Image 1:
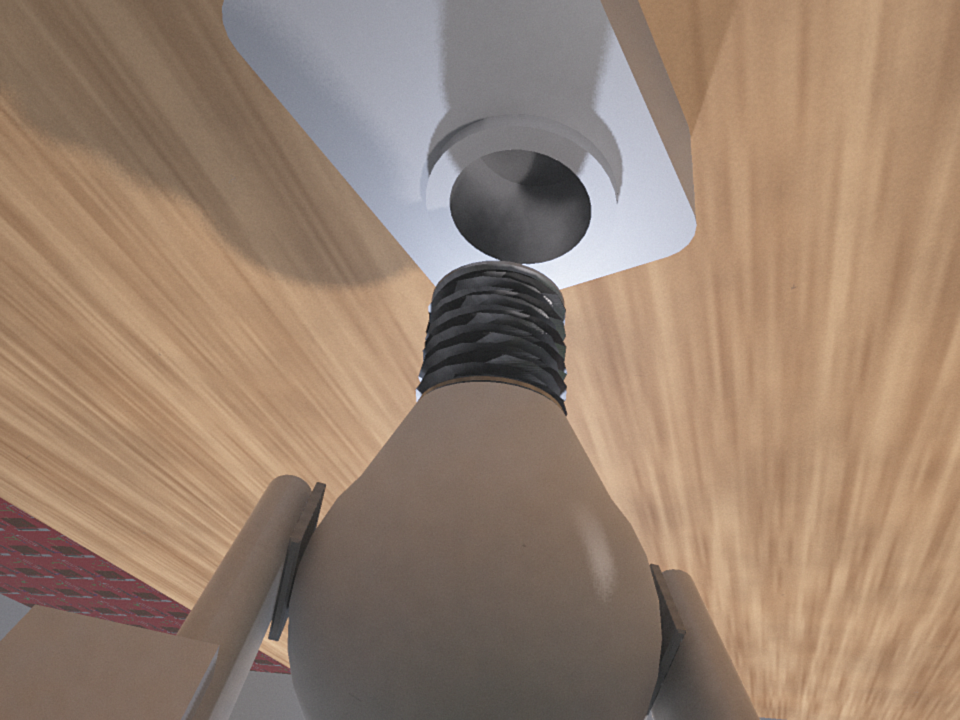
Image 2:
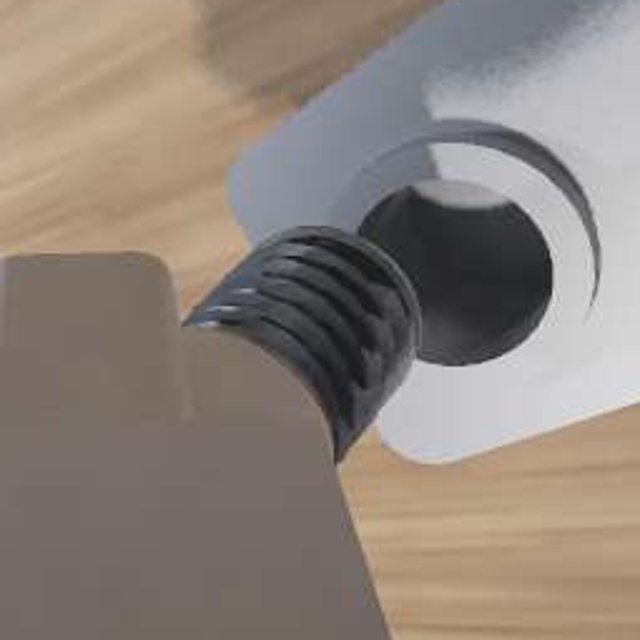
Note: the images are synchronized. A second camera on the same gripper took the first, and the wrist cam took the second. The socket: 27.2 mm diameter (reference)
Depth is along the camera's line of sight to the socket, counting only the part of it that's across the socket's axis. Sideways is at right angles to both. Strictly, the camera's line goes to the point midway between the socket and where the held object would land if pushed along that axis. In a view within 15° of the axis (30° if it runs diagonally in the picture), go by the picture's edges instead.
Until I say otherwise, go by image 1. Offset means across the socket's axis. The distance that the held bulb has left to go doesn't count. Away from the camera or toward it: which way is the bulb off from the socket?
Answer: away
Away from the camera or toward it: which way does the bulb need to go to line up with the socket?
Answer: toward
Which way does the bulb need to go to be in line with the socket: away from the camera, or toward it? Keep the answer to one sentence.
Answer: It needs to go toward the camera.
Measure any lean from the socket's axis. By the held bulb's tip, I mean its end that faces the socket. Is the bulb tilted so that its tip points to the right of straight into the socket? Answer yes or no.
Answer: no
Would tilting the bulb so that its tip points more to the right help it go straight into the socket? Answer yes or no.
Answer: yes
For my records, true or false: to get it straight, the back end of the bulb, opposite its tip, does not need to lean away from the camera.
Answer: True
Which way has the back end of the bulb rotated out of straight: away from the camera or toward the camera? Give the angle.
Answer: Away from the camera, 3°
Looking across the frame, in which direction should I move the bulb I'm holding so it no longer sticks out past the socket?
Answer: To the right.
